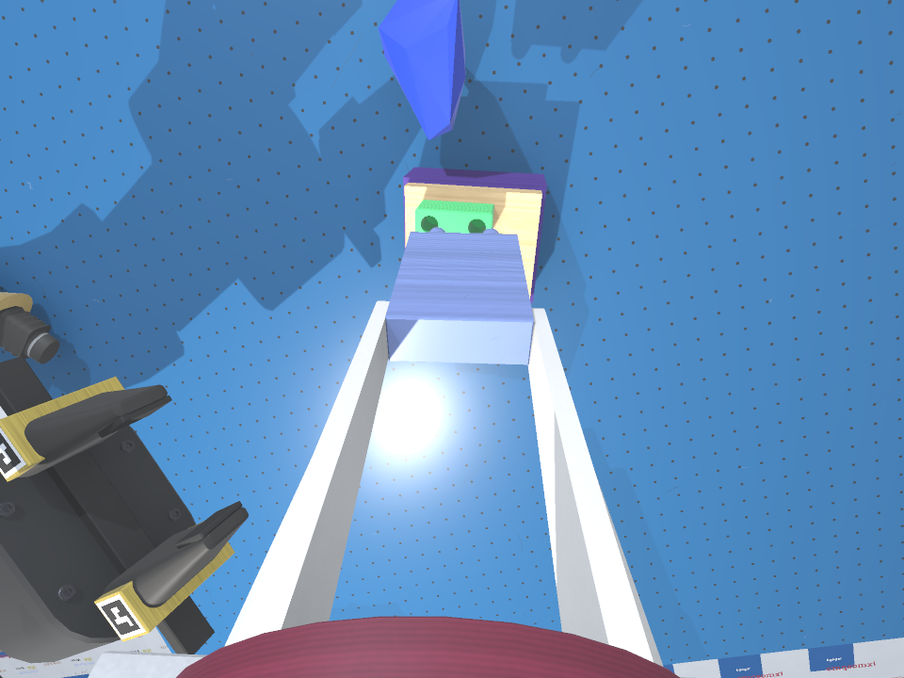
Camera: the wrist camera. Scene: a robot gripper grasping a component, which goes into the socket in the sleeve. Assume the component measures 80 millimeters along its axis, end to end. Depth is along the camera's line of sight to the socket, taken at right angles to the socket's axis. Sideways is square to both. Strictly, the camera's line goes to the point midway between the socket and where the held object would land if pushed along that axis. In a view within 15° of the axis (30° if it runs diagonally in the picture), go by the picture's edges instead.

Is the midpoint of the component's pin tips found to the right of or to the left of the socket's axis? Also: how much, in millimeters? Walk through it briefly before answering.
Tip at (464, 235), socket at (453, 226)
Gap along the axis ≈ 23.1 mm
Pushed straight in, it lands at (468, 221)
Its miss has a component of 13.0 px right
Scale that way ≈ 2.17 px/mm
Offset = 13.0 / 2.17 = 6.0 mm
Final answer: right, 6.0 mm
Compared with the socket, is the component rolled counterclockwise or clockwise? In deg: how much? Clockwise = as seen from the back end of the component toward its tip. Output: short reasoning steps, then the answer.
Across its tip, its midline runs from (429, 234) to (499, 236)
Matched to the socket, that would run from (429, 234) to (499, 237)
So it's rolled about 1° counterclockwise
Final answer: counterclockwise, 1 degree
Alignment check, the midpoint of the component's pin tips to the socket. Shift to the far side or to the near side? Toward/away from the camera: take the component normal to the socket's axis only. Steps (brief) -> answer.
Tip at (464, 235), socket at (453, 226)
Gap along the axis ≈ 23.1 mm
Pushed straight in, it lands at (468, 221)
Its miss has a component of 10.5 px to the near side
Scale that way ≈ 2.13 px/mm
Offset = 10.5 / 2.13 = 4.9 mm
Final answer: far side
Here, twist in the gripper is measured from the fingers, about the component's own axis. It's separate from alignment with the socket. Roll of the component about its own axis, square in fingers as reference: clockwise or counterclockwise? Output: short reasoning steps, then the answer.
Across its tip, its midline runs from (429, 234) to (499, 236)
Square in the fingers, that would run from (429, 234) to (499, 237)
So it's rolled about 2° counterclockwise
Final answer: counterclockwise
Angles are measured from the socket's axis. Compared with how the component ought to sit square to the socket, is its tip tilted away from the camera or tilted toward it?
Toward it
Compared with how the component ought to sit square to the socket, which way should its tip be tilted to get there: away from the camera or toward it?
Away from the camera
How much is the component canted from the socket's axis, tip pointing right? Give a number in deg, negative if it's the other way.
-6
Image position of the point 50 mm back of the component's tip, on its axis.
(461, 292)
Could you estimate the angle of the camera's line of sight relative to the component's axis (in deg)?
22 degrees
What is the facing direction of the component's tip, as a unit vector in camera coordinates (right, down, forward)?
[0.03, -0.56, 0.83]
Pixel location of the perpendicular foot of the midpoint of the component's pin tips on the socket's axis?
(446, 240)
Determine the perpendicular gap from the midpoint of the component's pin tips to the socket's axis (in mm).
7.8 mm
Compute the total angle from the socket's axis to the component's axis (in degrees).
7 degrees
